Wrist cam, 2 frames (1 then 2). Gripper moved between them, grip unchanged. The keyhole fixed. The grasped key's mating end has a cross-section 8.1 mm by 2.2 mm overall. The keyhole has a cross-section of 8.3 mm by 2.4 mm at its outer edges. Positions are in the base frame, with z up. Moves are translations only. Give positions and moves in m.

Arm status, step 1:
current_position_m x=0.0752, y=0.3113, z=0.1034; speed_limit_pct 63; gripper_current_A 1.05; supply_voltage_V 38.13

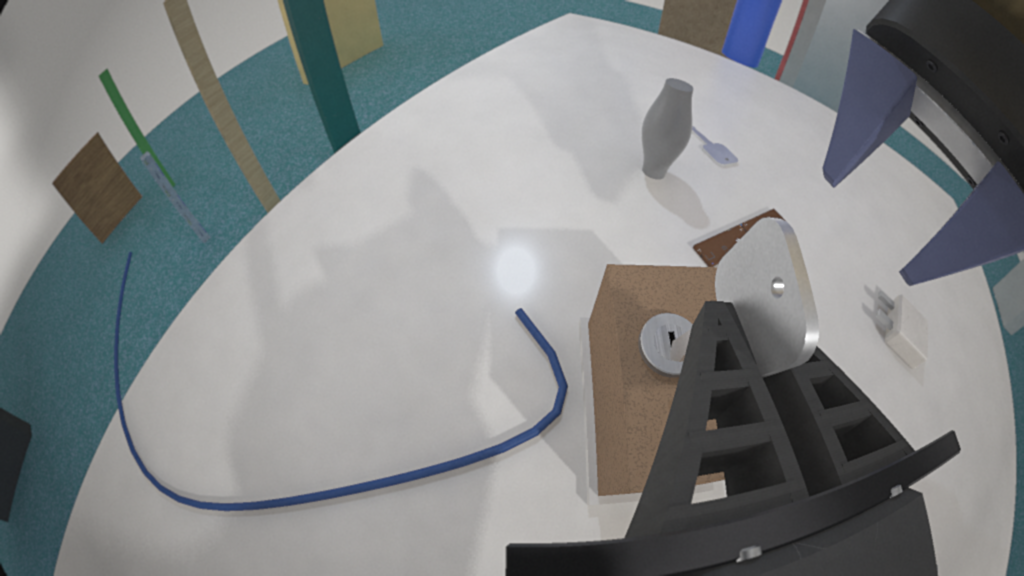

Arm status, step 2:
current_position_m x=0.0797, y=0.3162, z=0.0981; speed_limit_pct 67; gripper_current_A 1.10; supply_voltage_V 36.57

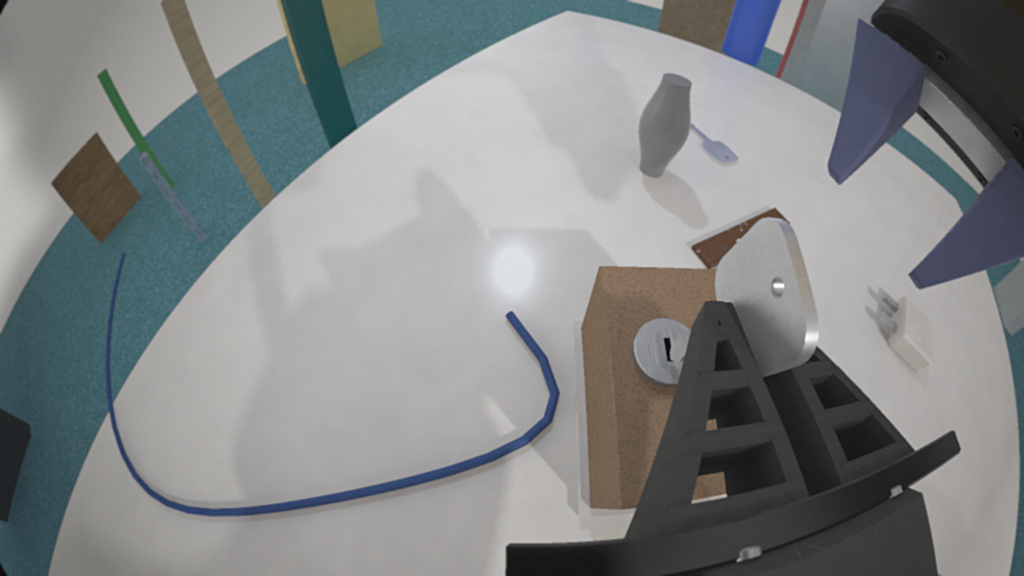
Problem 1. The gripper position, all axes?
x=0.0797, y=0.3162, z=0.0981

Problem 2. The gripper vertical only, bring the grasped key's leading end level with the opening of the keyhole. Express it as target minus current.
x=0.0000, y=0.0000, z=-0.0032

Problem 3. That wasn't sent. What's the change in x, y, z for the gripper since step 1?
x=0.0045, y=0.0049, z=-0.0053
